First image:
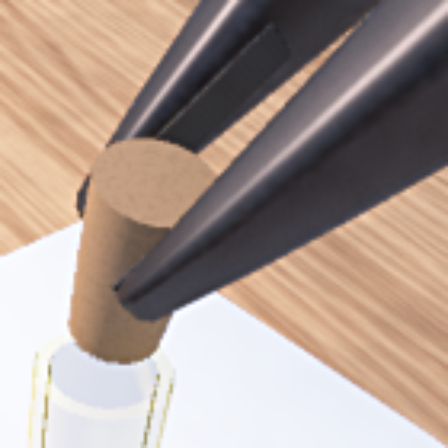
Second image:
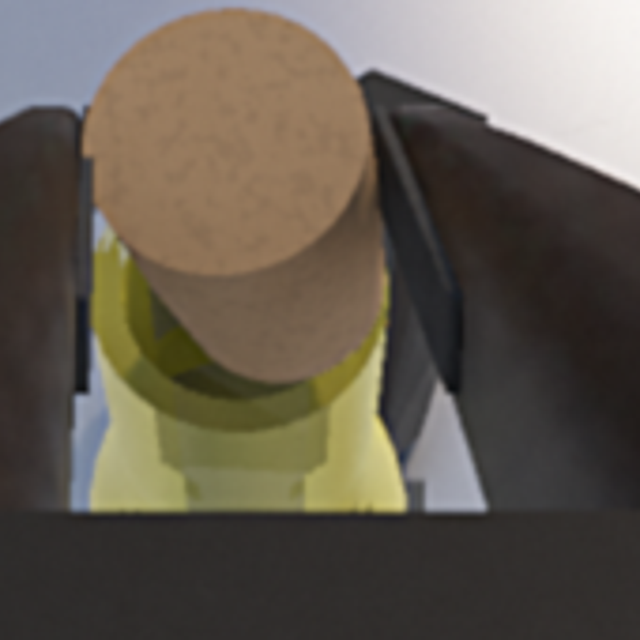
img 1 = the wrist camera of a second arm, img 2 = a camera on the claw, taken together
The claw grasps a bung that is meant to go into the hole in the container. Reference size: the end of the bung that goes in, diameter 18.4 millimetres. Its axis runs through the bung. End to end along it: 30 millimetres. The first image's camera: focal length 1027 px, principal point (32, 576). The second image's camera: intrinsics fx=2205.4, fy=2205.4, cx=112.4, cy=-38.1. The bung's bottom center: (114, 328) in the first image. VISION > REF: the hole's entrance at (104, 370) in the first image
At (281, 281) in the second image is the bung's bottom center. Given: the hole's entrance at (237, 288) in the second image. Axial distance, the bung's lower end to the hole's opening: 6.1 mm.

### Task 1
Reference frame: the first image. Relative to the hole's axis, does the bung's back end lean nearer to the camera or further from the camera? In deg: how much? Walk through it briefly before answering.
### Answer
If it were straight, the bung would be seen about 53° from end-on
It's seen about 47° from end-on
Its back end leans 53 - 47 = 6° nearer to the camera, so its bottom points further from the camera
Answer: Nearer, 6°
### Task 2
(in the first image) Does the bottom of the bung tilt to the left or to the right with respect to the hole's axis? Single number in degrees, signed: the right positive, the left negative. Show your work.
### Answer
Bottom at (114, 328)
20 mm back along its center line: (142, 234)
If it were straight, that would be at (130, 223)
The difference has a component of 12.8 px to the right
At about 6.49 px/mm, that's 12.8 / 6.49 = 2.0 mm
Its back end leans asin(2.0 / 20) = 6° that way, so its bottom points to the left
Answer: -6
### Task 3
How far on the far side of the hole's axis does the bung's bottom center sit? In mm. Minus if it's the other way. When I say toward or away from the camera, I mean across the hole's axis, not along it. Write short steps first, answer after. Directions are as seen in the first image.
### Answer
The first image: bottom at (114, 328), hole at (104, 370)
The second image: bottom at (281, 281), hole at (237, 288)
Let g be the gap along the axis, d the offset away from the first image's camera, and s the offset to the right in the first image
s ≈ 0.7 mm
In the first image it looks 7.3 mm out along the axis: 0.77 g + 0.64 d = 7.3
In the second image it looks 3.5 mm across the axis (right is positive): 0.94 d - 0.35 s = 3.5
Solving: g = 6.2 mm, d = 4.0 mm
Answer: 4.0
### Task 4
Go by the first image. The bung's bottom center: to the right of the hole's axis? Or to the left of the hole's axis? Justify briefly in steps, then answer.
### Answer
Bottom at (114, 328), hole at (104, 370)
Gap along the axis ≈ 6.1 mm
Pushed straight in, it lands at (110, 356)
Its miss has a component of 4.3 px to the right
Scale that way ≈ 5.77 px/mm
Offset = 4.3 / 5.77 = 0.7 mm
Answer: Right
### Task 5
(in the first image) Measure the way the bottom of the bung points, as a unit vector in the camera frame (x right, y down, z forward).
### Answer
[-0.14, 0.51, 0.85]
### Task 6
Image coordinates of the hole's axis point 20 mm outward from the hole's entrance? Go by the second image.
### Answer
(233, 184)
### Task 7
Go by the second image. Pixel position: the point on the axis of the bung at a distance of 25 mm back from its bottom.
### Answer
(233, 163)
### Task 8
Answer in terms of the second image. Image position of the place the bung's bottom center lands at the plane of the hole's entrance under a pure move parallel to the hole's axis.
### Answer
(281, 310)
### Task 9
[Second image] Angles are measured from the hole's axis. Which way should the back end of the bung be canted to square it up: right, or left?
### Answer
It should be canted right.
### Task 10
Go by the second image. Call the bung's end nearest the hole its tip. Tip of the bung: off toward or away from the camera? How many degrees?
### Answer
Away, 3°
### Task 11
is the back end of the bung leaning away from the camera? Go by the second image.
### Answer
no
